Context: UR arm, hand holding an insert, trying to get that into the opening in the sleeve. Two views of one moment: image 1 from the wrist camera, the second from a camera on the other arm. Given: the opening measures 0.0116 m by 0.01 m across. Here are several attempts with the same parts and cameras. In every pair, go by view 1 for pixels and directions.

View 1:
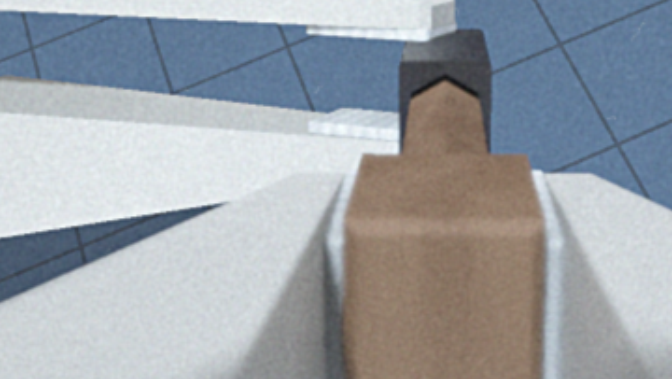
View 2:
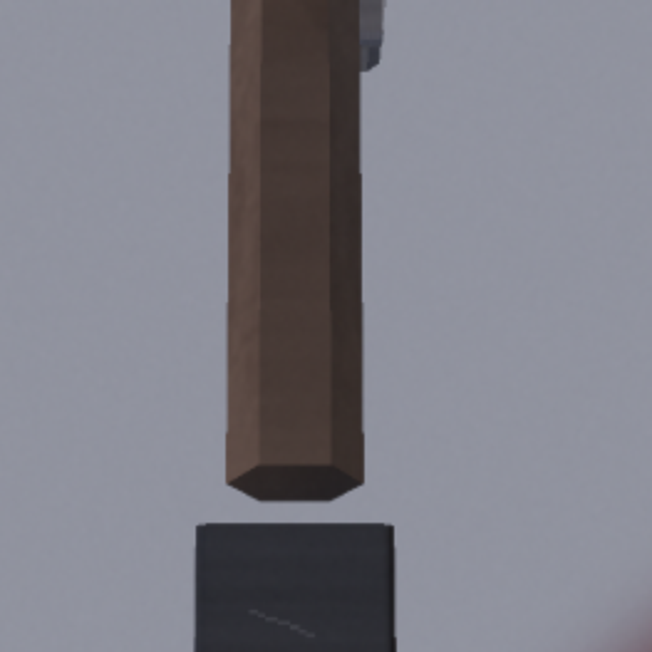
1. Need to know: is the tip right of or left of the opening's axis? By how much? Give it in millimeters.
0 mm

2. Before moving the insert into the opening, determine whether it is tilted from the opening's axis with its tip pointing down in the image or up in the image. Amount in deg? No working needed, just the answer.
0 degrees

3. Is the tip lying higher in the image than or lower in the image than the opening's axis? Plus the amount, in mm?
0 mm

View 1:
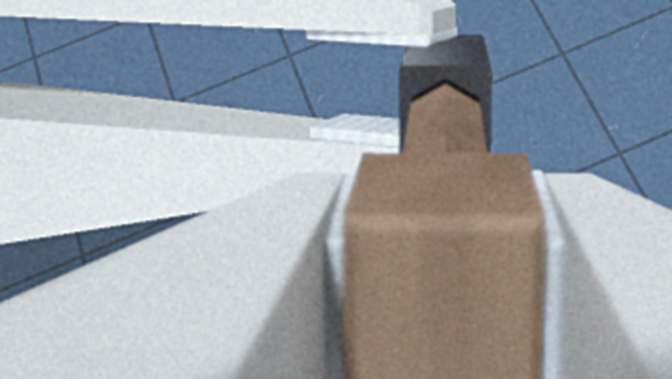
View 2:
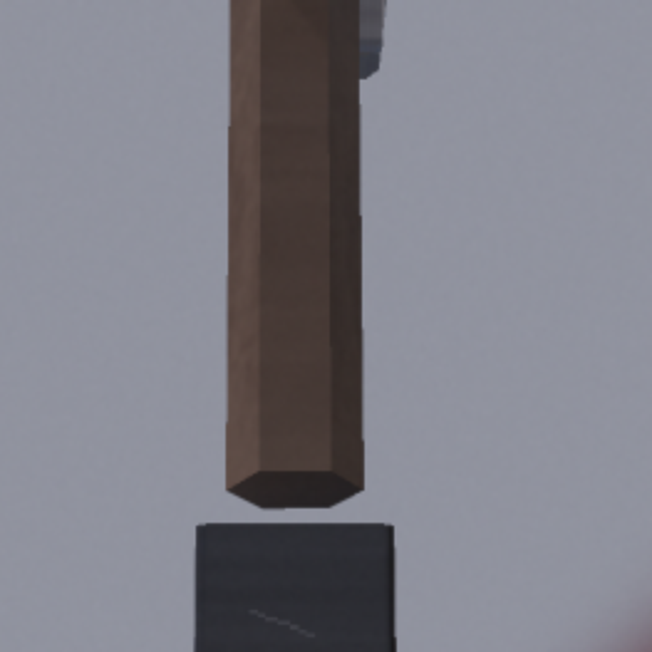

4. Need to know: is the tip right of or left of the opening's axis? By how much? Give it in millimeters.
0 mm

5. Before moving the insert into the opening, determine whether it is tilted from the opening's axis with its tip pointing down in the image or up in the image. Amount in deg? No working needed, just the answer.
0 degrees

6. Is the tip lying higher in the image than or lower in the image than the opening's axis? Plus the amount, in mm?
0 mm
